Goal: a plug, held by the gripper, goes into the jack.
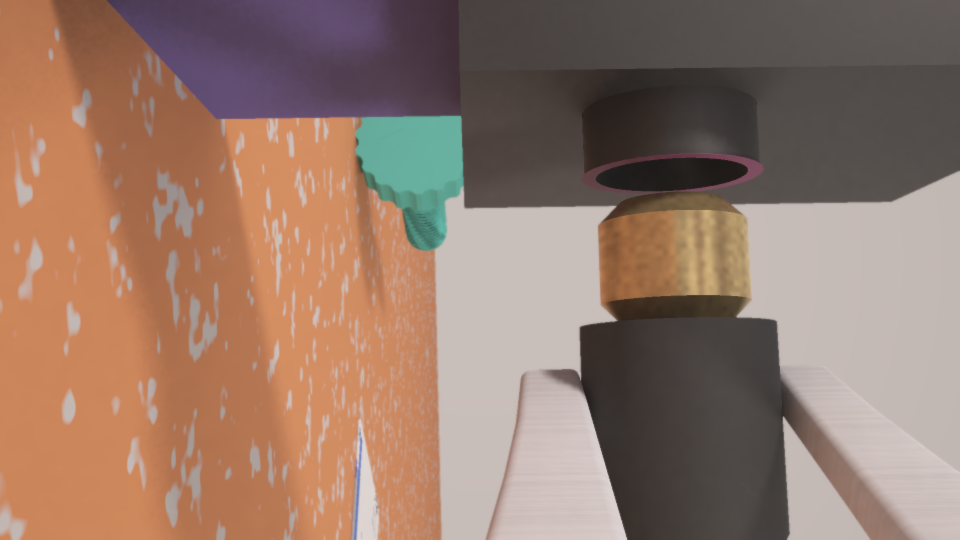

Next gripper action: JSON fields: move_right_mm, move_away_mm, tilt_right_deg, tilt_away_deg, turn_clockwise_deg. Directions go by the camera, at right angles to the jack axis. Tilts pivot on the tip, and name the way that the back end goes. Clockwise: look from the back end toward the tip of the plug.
{"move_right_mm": 0.2, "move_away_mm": 0.0, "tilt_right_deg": 0, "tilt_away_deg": 0, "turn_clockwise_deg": 0}
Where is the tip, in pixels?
(670, 202)
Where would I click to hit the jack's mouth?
(670, 175)
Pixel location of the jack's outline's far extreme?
(671, 190)
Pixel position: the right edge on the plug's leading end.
(723, 199)
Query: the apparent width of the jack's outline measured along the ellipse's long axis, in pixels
152
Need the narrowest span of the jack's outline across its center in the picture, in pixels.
33
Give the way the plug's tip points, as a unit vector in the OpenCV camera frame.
[-0.02, -0.99, 0.14]
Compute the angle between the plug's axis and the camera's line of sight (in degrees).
78.9
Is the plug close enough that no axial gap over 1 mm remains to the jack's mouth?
no
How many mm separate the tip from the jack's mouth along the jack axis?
3.1 mm
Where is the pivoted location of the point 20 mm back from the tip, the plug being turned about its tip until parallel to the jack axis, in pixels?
(678, 379)
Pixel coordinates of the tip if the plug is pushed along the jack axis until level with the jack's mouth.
(669, 175)
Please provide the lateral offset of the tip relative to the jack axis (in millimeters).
0.2
